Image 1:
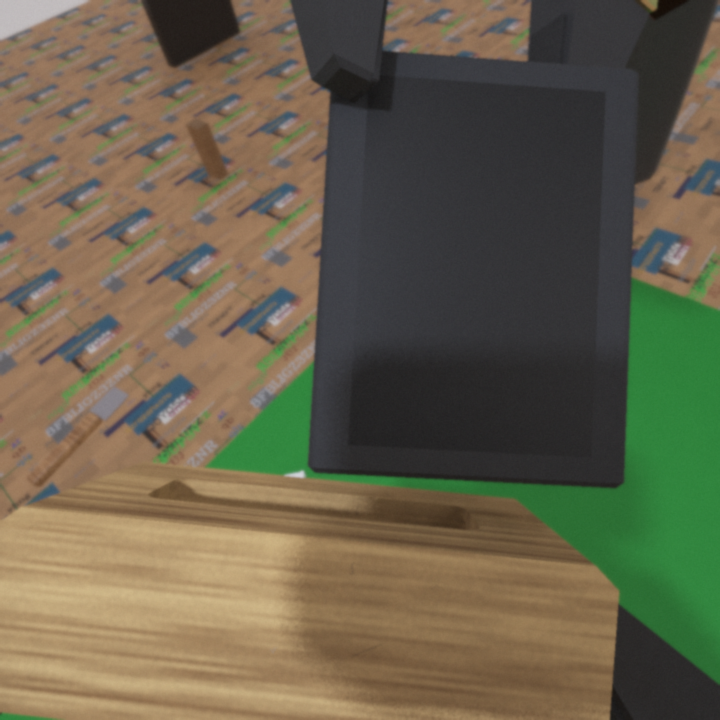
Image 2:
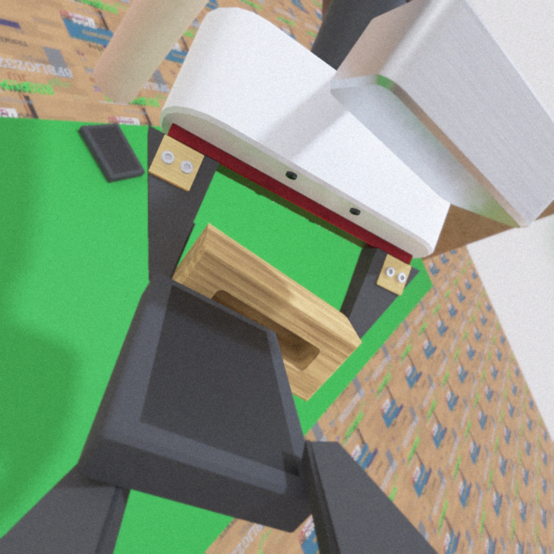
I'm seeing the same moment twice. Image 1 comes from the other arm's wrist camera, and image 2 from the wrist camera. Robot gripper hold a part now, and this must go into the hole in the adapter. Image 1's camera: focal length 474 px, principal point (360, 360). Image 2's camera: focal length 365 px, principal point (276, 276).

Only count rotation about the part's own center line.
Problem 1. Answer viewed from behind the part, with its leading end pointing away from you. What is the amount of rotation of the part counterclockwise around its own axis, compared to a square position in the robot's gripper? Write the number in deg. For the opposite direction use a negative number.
-29
